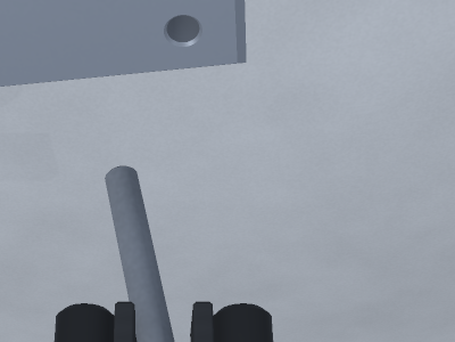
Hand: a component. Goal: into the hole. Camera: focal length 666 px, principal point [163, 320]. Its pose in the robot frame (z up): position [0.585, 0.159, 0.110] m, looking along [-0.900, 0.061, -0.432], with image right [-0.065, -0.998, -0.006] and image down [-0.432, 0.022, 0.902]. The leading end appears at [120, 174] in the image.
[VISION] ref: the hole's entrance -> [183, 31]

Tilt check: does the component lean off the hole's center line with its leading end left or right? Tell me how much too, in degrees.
12 degrees left
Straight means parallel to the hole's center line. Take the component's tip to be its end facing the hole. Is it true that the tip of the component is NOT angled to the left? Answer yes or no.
no
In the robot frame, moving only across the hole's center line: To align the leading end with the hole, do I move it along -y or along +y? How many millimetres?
9 mm -y
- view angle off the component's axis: 54 degrees
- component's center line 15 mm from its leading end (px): [139, 263]
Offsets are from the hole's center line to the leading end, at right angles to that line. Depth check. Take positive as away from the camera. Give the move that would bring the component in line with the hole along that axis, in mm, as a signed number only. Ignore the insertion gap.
-5
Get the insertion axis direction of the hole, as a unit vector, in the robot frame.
[0.00, 0.00, -1.00]
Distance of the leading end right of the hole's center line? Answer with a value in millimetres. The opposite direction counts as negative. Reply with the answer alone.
-9
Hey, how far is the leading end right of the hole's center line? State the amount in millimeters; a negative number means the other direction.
-9
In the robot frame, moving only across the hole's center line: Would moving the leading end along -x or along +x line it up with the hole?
+x
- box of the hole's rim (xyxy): [166, 17, 199, 44]
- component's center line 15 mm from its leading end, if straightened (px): [116, 263]
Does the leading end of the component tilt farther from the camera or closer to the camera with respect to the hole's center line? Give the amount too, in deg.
2 degrees closer
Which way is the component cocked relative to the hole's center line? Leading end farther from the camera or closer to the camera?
closer
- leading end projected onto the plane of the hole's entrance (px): [125, 55]
